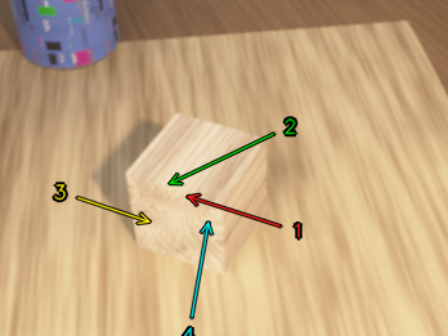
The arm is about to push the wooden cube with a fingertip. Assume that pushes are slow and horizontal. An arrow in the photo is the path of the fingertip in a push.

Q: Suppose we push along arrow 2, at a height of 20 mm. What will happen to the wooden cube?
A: It slides, and turns counterclockwise by about 35° (seen from above).
